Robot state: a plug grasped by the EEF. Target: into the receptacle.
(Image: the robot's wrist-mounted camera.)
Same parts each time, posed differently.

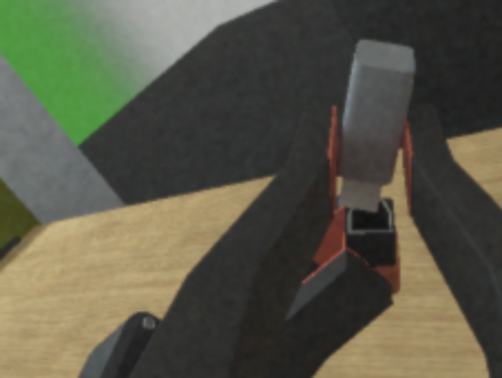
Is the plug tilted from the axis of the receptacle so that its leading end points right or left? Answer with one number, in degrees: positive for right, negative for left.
-10
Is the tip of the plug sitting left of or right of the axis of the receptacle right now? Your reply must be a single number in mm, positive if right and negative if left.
-3.3
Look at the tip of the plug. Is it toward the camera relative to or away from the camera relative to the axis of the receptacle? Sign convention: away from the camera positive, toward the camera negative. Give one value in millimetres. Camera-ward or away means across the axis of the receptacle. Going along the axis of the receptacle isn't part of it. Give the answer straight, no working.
-1.8
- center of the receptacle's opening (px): (369, 215)
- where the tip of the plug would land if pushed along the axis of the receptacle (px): (359, 220)

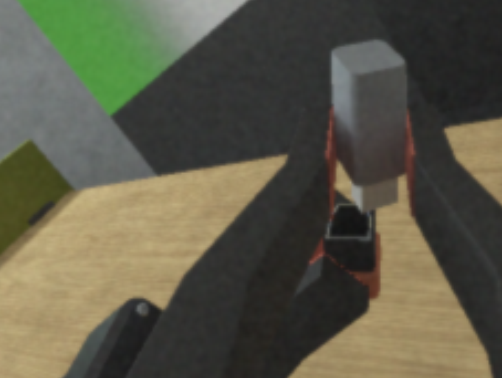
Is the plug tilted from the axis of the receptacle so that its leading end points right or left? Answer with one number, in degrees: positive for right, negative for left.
0
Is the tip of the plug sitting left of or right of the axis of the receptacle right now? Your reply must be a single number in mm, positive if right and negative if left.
+7.2
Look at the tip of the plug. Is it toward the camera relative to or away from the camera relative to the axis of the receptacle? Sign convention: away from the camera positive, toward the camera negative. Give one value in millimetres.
0.0
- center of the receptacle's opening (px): (350, 221)
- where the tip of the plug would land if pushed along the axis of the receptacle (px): (372, 220)

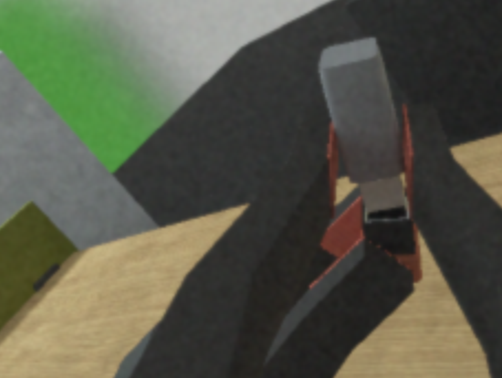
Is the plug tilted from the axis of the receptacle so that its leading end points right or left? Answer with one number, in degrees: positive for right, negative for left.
+8
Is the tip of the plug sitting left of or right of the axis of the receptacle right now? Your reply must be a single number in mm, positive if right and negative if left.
0.0
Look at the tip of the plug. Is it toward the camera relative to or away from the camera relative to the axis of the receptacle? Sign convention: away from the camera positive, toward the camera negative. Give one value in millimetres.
-3.8
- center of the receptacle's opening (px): (386, 204)
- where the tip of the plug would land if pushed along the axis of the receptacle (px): (387, 212)
